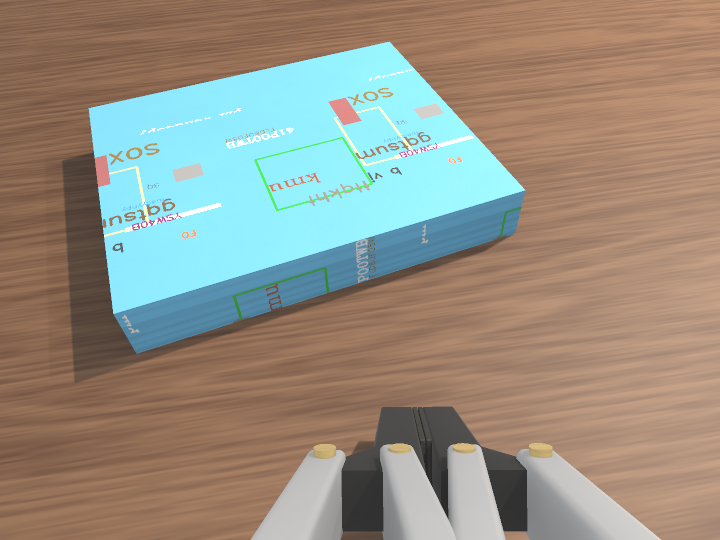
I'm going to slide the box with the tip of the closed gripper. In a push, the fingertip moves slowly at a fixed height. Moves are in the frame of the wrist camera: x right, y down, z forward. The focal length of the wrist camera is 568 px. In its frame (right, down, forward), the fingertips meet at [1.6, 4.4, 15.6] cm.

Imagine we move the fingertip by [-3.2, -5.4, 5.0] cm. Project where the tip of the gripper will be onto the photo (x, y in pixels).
[316, 241]

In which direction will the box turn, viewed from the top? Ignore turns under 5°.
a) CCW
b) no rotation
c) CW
b

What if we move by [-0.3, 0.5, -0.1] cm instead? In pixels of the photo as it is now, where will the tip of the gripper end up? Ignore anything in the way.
[406, 446]

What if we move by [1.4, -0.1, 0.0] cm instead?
[468, 425]

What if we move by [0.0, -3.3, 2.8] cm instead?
[408, 303]
